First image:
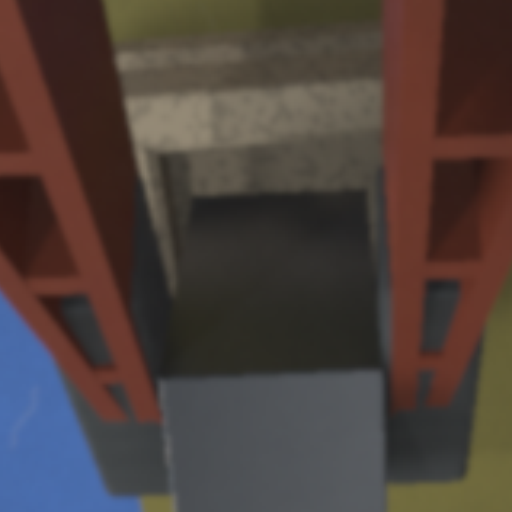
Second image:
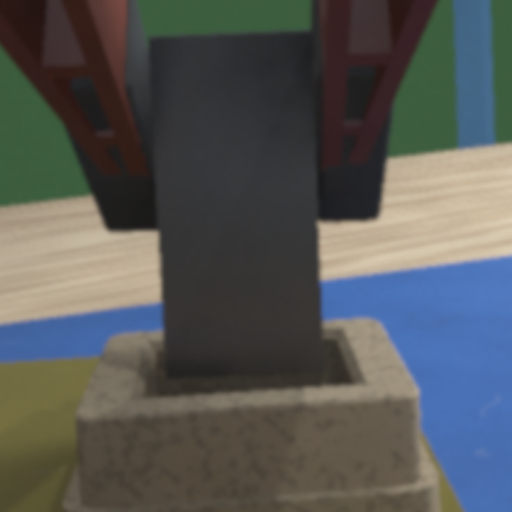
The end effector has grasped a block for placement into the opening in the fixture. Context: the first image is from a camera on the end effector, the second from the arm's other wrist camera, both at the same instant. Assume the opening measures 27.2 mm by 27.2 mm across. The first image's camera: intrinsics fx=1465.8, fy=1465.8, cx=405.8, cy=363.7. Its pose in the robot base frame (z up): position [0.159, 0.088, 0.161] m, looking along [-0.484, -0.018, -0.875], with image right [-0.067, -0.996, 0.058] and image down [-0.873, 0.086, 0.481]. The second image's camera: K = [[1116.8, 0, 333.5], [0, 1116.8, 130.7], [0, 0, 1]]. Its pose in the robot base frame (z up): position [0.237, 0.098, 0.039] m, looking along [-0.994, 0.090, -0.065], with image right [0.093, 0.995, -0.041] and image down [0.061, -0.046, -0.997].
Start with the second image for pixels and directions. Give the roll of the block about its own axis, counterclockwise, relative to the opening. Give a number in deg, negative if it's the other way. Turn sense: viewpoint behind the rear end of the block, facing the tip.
-2.8
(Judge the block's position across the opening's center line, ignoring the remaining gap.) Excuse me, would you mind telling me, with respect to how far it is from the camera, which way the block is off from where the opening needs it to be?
Too far from the camera
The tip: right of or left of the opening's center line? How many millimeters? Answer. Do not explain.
Right, 0.2 mm
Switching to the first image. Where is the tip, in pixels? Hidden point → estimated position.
(285, 270)
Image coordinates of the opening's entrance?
(284, 252)
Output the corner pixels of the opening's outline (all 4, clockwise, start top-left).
(155, 156), (387, 136), (403, 341), (188, 359)
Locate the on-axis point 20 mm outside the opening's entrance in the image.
(281, 327)
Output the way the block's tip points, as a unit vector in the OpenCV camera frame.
[-0.06, -0.48, 0.88]
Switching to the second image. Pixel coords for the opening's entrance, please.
(247, 360)
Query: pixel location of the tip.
(247, 354)
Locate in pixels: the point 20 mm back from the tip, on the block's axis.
(241, 212)
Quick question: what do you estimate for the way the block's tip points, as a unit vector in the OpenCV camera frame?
[0.04, 1.00, 0.07]
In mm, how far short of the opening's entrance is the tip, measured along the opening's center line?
0.1 mm
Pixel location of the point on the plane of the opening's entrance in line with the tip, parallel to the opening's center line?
(248, 355)
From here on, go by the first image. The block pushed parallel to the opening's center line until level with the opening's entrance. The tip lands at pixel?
(285, 269)
